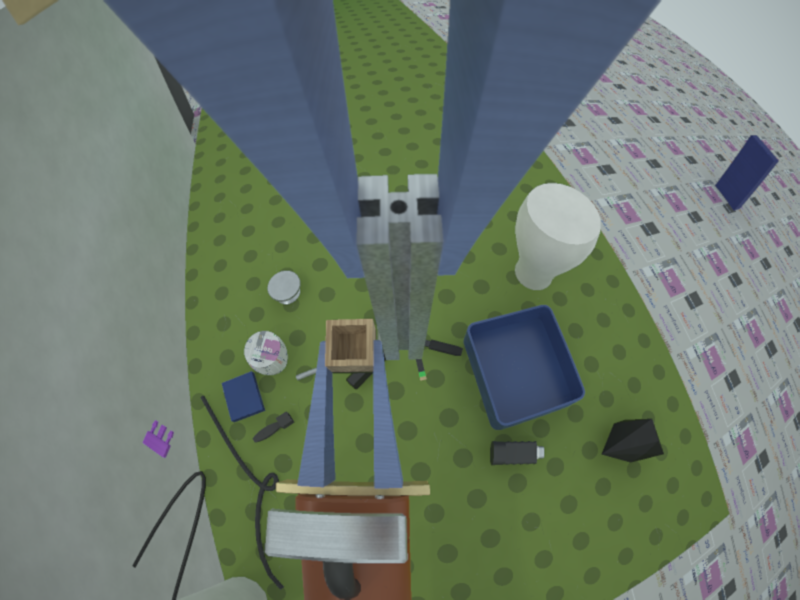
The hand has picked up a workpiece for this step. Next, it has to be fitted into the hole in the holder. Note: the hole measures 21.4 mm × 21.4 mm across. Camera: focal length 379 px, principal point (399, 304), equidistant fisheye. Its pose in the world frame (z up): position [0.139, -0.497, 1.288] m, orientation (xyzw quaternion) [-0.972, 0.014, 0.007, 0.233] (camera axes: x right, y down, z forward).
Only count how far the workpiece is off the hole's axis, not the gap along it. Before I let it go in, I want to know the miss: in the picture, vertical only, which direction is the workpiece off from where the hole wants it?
Down
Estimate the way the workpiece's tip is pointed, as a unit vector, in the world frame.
[0.00, 0.13, -0.99]
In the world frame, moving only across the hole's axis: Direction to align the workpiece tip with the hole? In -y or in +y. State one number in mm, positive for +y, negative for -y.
3.4
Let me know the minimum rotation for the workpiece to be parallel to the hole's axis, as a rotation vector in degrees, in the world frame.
[0, 0, 0]
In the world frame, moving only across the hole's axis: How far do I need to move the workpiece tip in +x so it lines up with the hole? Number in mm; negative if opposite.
-32.8
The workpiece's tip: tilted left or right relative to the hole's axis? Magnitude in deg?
0°
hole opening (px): (348, 342)
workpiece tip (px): (403, 342)
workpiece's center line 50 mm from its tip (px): (402, 314)
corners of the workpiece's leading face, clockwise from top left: (385, 326), (420, 325), (421, 359), (386, 360)
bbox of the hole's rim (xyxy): [331, 324, 366, 359]
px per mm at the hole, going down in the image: 1.6
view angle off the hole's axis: 16°
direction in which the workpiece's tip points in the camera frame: [0.02, 0.34, 0.94]
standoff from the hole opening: 9.9 mm
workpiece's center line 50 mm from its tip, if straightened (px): (402, 314)
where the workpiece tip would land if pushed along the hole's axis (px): (403, 346)
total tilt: 0°
